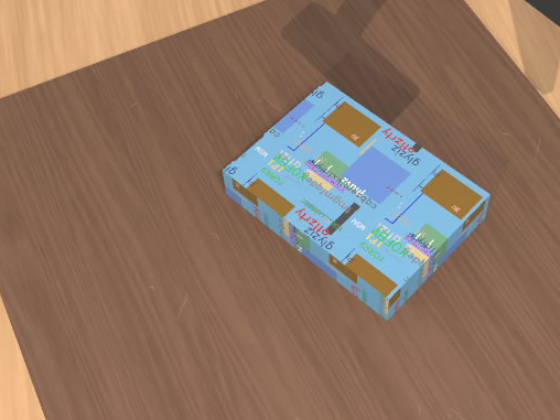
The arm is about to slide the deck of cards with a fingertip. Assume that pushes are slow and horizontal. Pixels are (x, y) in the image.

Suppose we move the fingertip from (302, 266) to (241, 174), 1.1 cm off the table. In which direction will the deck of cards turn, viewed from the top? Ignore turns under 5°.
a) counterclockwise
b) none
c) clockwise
c
